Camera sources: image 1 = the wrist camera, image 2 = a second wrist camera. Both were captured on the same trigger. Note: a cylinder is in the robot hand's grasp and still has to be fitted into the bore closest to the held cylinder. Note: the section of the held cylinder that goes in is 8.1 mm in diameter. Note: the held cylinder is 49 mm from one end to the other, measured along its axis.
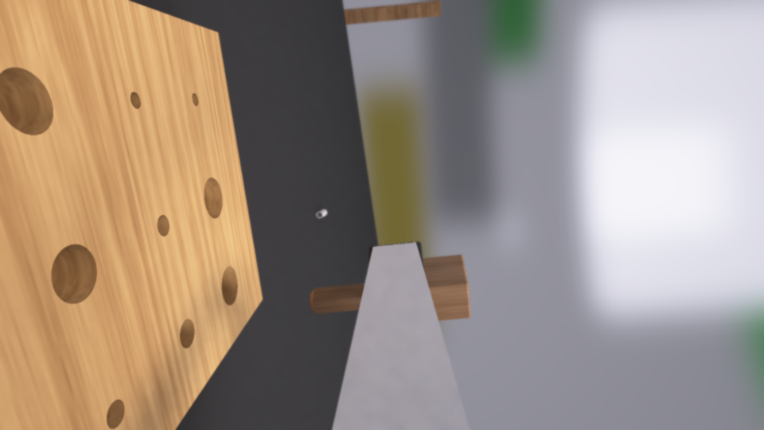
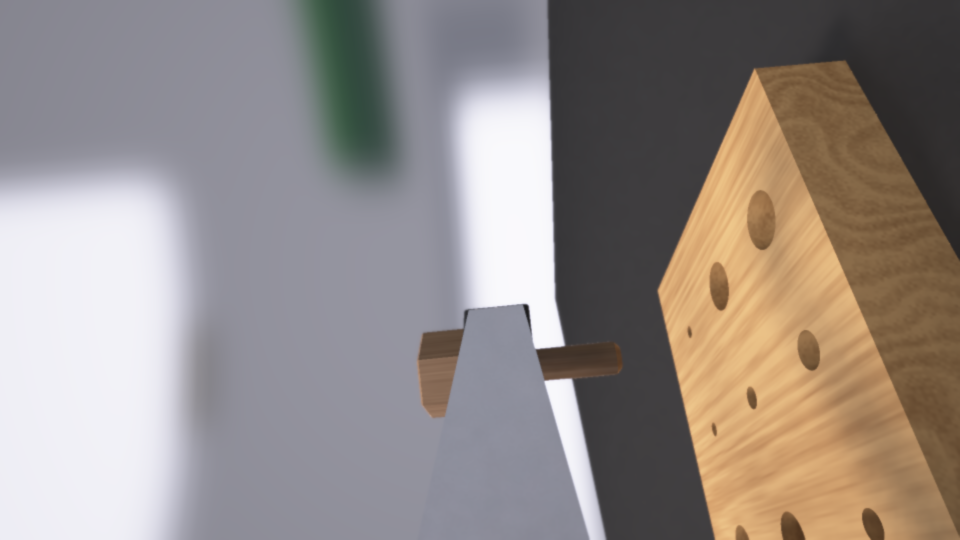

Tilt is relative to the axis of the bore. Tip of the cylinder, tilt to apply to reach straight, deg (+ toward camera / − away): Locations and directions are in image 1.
2°
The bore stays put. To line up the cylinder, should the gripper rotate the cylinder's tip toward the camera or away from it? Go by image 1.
Rotate the tip 2° toward the camera.
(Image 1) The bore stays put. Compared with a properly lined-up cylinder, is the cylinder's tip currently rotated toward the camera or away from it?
The tip is rotated 2° away from the camera.
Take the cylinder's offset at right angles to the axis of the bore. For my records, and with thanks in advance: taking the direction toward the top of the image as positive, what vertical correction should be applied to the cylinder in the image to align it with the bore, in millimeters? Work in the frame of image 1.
-8 mm
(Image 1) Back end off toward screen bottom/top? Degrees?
Toward screen top, 2°
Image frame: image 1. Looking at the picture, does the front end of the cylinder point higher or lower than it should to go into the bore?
lower
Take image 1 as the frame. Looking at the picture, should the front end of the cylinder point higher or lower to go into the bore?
higher
